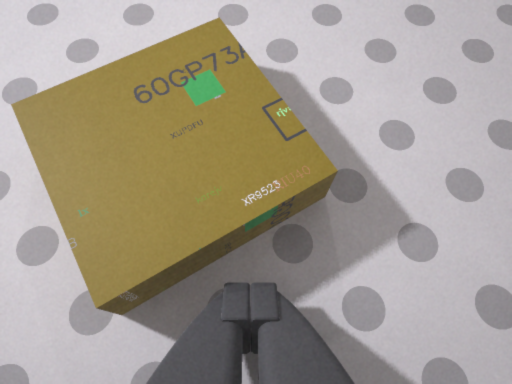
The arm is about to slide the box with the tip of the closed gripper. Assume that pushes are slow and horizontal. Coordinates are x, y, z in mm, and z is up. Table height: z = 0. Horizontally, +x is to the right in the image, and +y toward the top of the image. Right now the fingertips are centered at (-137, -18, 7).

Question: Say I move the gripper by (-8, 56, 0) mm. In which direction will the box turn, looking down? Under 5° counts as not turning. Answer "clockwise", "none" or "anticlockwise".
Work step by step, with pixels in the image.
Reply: The push goes from (250, 299) to (232, 165).
In the image, it goes mostly up.
The center of mass is at (175, 152). Projected to the push's height, it's at (177, 159).
The push's line passes right of the center of mass.
Pushing up, right of the center of mass, turns it counterclockwise.
Answer: anticlockwise

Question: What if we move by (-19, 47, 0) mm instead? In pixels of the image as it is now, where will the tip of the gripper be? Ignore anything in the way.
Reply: (206, 184)

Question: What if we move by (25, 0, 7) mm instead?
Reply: (321, 297)
